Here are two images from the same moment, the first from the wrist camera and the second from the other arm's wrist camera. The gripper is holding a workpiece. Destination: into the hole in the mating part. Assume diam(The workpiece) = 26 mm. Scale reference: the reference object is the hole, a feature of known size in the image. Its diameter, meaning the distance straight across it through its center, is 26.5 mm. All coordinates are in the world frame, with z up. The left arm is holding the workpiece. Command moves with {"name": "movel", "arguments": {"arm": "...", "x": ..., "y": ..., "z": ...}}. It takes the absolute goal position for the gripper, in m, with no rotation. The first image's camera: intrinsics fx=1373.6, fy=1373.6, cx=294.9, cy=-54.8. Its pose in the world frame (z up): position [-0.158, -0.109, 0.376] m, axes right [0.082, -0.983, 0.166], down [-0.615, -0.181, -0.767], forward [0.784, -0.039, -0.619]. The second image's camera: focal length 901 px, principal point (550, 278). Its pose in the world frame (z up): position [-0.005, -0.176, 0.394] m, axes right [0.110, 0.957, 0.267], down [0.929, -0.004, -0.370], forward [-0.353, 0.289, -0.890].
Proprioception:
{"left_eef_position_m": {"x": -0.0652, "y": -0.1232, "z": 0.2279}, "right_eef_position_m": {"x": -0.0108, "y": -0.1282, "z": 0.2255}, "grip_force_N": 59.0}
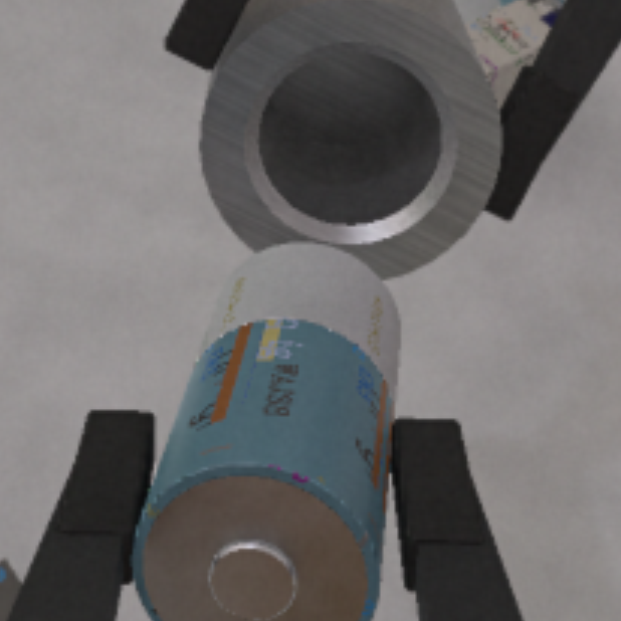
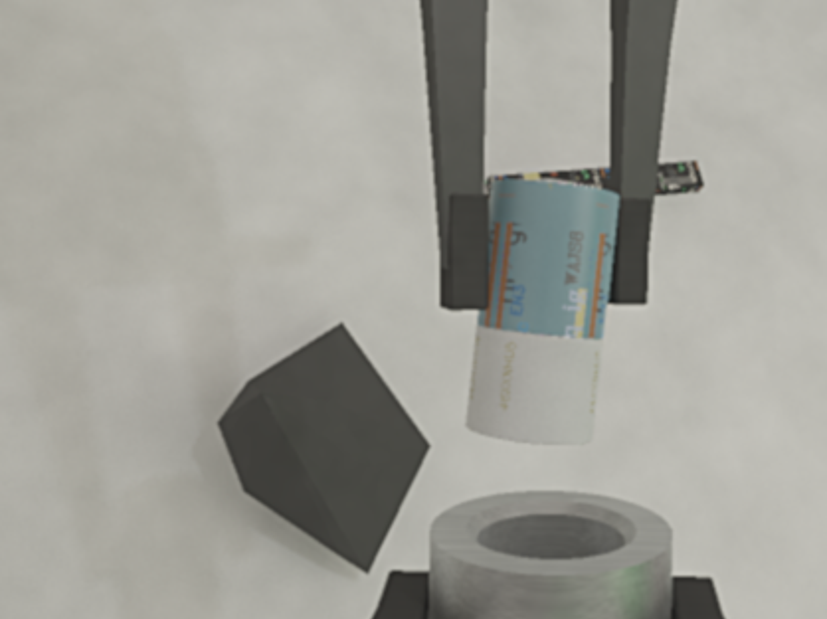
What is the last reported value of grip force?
59.0 N
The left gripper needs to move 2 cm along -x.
{"name": "movel", "arguments": {"arm": "left", "x": -0.0852, "y": -0.1232, "z": 0.2279}}
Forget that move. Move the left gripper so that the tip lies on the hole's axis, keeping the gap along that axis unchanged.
{"name": "movel", "arguments": {"arm": "left", "x": -0.0551, "y": -0.1252, "z": 0.2487}}
